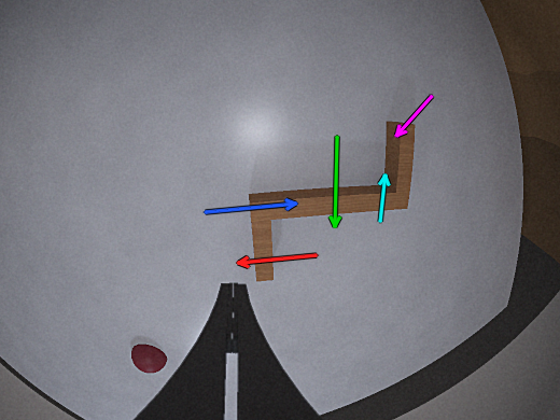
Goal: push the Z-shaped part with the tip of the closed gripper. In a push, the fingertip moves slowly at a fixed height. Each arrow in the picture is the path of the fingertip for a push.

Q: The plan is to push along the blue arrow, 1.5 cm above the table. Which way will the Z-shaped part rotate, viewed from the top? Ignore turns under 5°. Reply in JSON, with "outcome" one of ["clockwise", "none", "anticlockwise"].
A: {"outcome": "none"}
